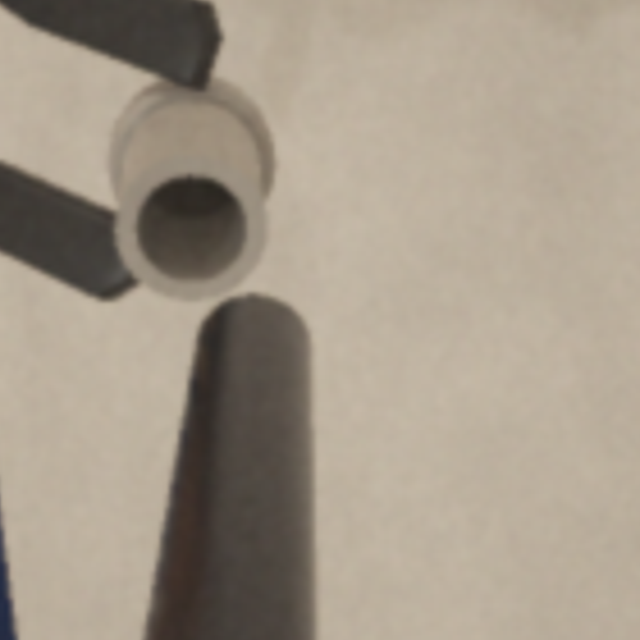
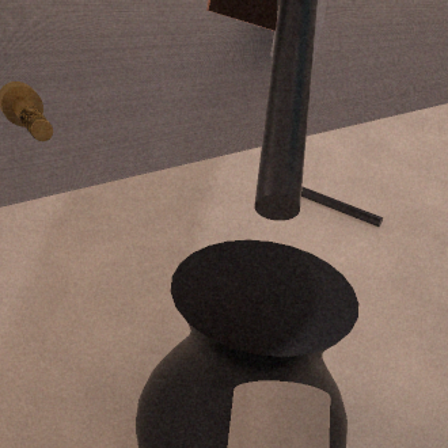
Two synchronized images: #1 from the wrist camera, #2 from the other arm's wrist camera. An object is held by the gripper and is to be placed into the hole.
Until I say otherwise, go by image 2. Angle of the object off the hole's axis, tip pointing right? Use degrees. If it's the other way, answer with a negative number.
-1
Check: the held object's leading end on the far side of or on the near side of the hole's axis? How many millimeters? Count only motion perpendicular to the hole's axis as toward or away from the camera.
3.0 mm to the far side
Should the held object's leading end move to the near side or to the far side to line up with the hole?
Near side
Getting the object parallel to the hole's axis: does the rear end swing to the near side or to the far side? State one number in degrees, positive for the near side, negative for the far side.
-4
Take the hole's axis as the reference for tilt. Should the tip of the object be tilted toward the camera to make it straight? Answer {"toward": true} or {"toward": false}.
{"toward": true}
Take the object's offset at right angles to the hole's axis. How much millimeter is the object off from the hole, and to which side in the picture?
2.6 mm to the left
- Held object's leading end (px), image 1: [253, 349]
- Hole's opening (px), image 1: [191, 228]
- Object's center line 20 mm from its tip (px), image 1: [241, 499]
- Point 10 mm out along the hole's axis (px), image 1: [191, 270]
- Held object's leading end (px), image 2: [277, 208]
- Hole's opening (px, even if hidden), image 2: [281, 395]
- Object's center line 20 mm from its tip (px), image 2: [287, 104]
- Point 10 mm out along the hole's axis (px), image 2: [287, 320]
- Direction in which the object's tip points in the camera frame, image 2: [-0.10, 0.93, -0.34]
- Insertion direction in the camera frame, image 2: [-0.09, 0.91, -0.40]
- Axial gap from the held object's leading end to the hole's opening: 29.7 mm
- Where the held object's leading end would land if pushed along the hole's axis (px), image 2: [260, 399]
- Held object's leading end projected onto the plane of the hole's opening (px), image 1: [239, 208]
